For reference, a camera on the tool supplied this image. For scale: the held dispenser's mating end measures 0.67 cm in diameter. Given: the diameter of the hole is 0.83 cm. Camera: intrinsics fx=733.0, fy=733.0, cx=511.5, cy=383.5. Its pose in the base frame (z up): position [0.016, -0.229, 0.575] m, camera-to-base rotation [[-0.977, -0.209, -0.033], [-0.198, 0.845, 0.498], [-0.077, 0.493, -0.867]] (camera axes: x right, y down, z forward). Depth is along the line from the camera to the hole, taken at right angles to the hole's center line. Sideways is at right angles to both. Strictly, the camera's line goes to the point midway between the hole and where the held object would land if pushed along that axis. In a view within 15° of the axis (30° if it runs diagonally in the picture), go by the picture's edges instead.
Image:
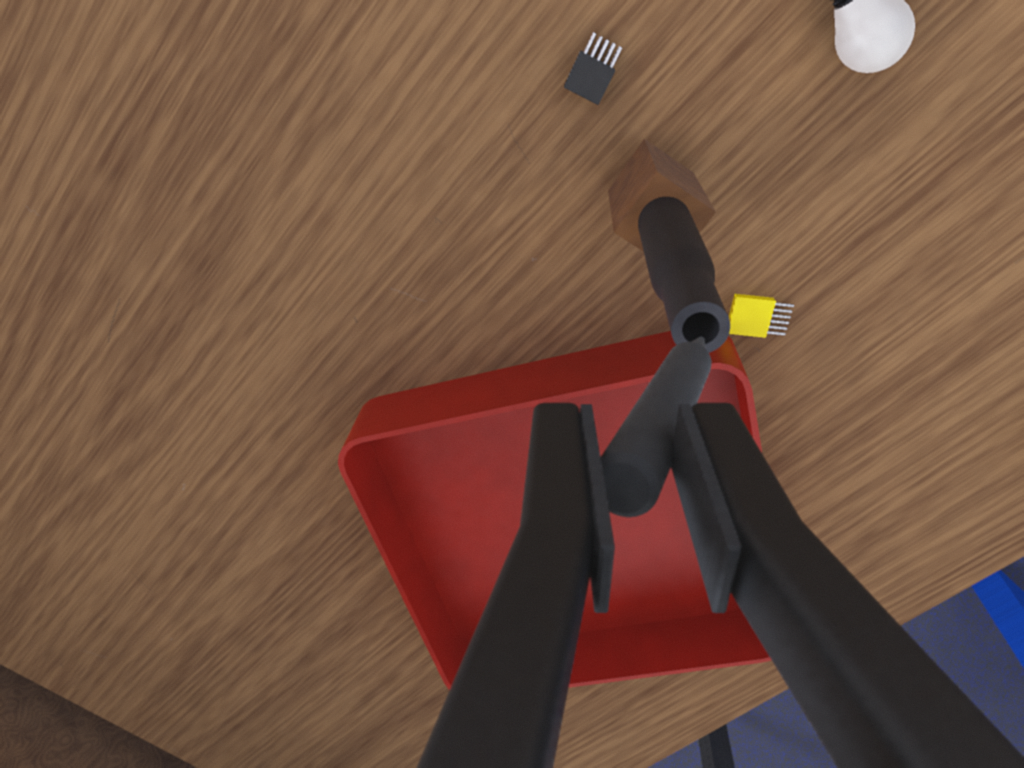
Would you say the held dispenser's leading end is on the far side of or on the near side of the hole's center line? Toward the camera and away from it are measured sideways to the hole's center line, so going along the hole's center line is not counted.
Far side

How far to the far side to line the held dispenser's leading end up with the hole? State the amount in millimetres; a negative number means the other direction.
-1.9

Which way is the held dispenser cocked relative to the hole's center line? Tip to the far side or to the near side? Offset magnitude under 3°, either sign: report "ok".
Far side

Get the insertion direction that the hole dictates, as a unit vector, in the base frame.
[0.00, 0.00, -1.00]

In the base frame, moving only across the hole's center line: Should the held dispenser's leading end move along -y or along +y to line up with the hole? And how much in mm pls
-y, 2.0 mm

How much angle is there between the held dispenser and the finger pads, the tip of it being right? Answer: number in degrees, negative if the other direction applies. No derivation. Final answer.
20

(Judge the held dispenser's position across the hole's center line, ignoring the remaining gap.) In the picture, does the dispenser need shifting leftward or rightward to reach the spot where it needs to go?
It needs shifting rightward.

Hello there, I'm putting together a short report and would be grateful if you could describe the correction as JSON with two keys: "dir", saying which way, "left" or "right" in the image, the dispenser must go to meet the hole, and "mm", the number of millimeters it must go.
{"dir": "right", "mm": 0.6}

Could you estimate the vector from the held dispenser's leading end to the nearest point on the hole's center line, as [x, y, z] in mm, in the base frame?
[0.6, -2.0, 0.0]

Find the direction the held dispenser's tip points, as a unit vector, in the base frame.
[-0.31, 0.15, -0.94]

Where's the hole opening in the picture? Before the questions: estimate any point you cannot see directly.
[700, 328]

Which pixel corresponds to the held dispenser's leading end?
[701, 339]

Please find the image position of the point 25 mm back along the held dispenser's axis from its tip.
[686, 367]

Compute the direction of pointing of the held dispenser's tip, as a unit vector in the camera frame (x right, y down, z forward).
[0.35, -0.27, 0.90]

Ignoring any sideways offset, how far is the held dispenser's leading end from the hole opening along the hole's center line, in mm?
1.4 mm

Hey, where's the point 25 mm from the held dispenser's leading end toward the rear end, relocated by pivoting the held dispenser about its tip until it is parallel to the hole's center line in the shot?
[720, 396]

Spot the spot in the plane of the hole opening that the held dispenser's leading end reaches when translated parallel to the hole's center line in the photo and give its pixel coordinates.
[700, 336]
